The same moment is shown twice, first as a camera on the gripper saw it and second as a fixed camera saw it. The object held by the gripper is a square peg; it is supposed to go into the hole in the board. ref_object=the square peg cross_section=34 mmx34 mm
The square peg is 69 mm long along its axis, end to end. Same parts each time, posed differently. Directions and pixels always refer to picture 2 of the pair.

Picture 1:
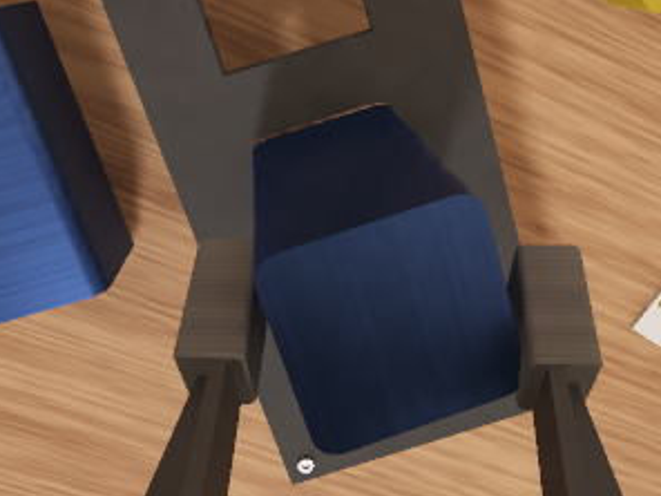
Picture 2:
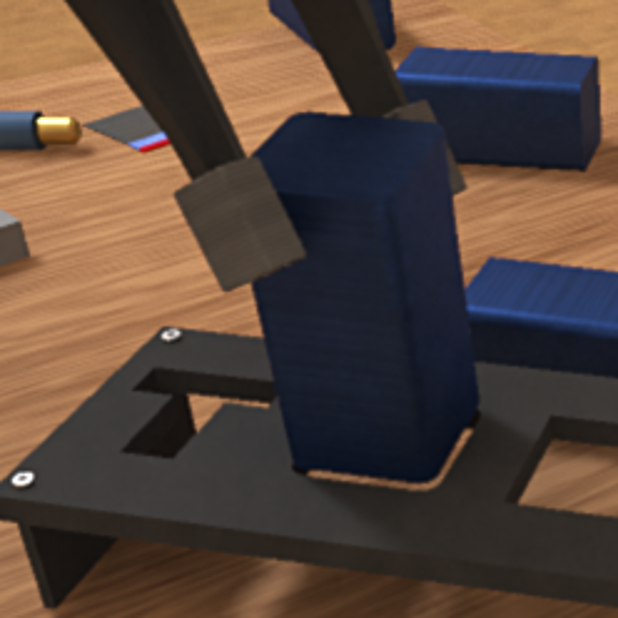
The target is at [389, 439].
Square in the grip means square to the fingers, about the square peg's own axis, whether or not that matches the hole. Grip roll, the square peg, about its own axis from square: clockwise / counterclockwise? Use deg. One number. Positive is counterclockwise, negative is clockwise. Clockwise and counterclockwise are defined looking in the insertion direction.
16
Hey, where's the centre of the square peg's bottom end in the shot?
[388, 430]
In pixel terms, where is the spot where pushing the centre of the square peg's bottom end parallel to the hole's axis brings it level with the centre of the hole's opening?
[390, 439]

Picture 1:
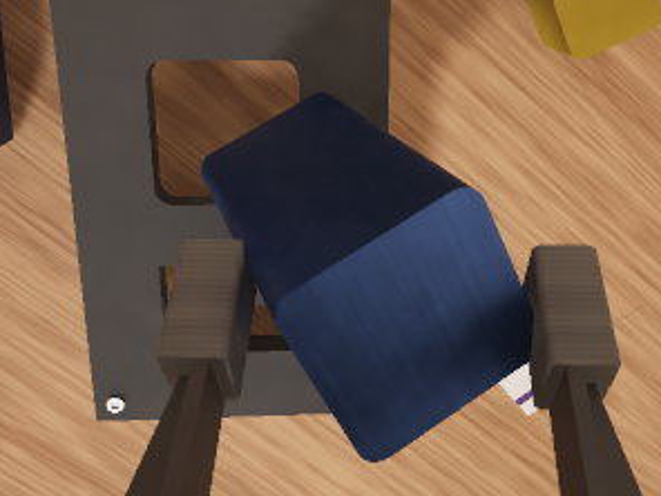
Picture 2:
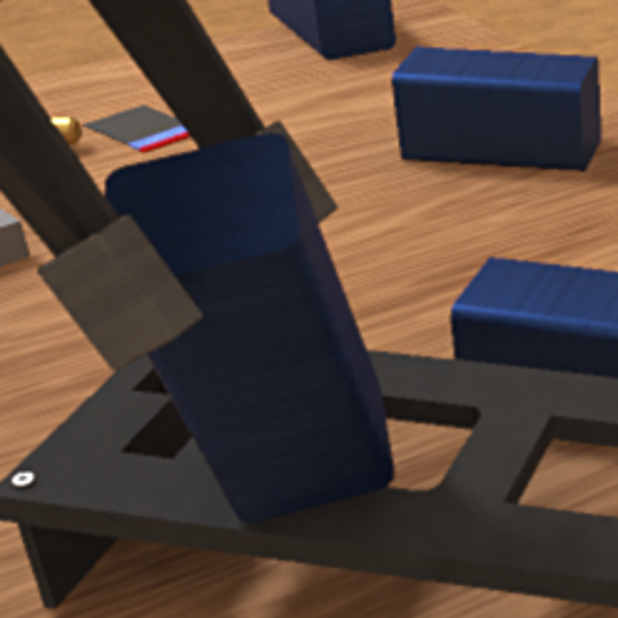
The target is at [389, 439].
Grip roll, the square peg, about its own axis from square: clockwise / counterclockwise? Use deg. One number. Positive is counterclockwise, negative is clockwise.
26
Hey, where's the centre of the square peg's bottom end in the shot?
[310, 446]
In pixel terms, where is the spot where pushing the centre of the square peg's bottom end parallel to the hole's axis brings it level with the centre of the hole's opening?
[315, 475]

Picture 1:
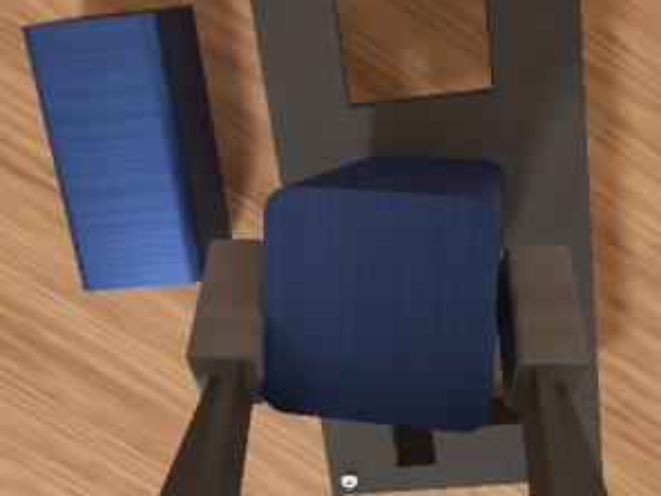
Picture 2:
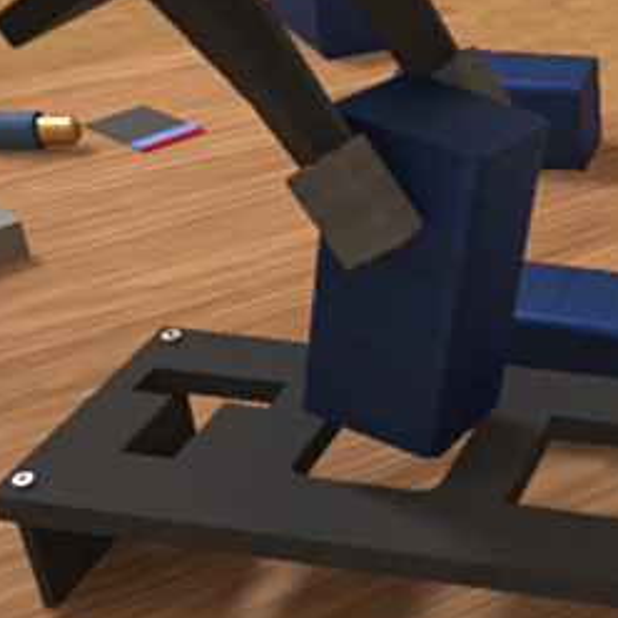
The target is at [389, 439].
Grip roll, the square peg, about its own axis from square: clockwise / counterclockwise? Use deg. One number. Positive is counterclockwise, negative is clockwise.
-1
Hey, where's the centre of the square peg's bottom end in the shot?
[402, 403]
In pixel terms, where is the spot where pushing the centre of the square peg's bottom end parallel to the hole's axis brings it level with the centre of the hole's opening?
[407, 438]

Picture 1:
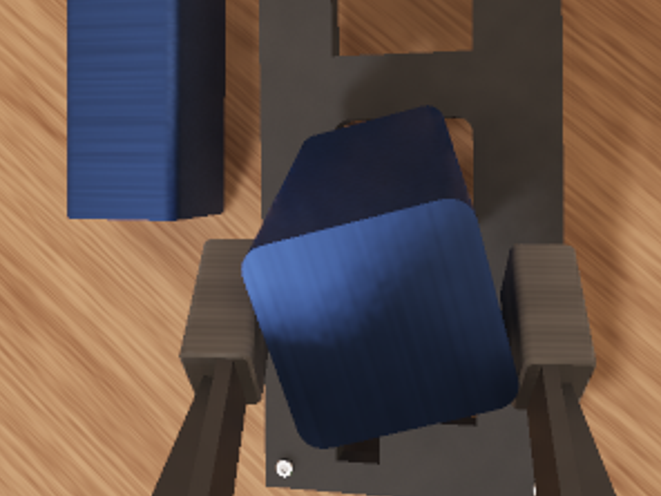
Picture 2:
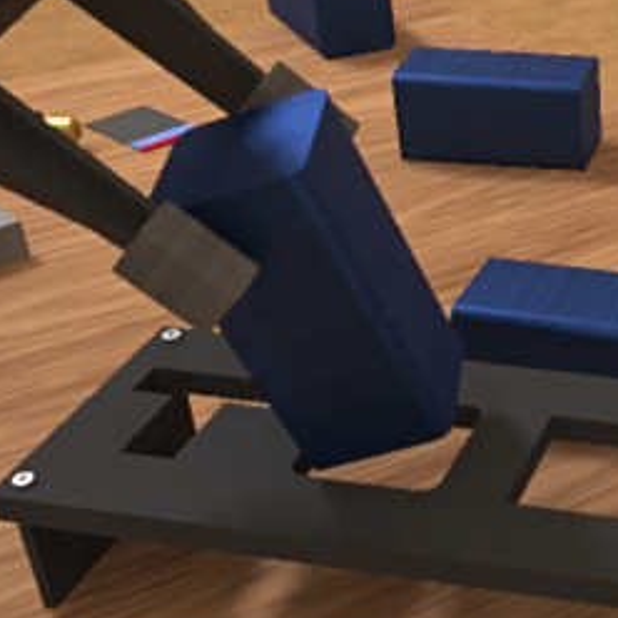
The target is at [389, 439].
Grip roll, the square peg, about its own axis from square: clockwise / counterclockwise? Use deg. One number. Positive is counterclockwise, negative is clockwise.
16
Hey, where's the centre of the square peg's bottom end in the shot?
[389, 405]
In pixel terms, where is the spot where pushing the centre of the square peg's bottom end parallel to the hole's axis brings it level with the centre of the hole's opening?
[393, 434]
